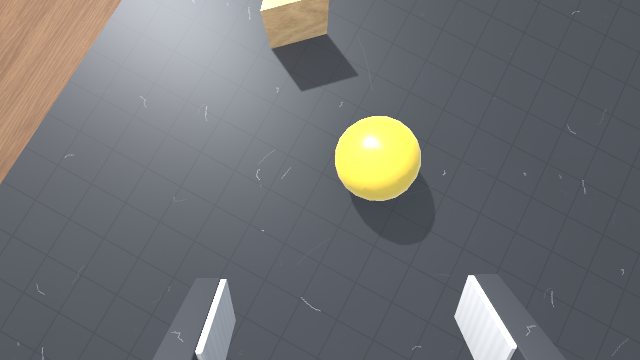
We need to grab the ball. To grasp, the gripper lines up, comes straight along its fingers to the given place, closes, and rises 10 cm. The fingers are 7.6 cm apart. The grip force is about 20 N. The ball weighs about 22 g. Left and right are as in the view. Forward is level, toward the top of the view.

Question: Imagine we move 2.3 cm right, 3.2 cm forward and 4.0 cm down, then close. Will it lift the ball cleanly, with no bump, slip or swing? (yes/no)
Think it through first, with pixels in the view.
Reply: Open fingertips: [306, 205] and [463, 203]
Their height above the table: 2.3 cm
Way in: clear.
The fingers overlap it by 0.5 cm from their tips.
They meet a corner or a slope.
That's too steep for friction to hold.
Answer: no

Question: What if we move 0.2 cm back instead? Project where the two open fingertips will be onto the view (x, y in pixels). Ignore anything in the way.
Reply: [231, 305] and [460, 301]

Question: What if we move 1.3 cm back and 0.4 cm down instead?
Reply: [234, 335] and [455, 331]

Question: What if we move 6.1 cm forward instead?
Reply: [237, 119] and [451, 118]
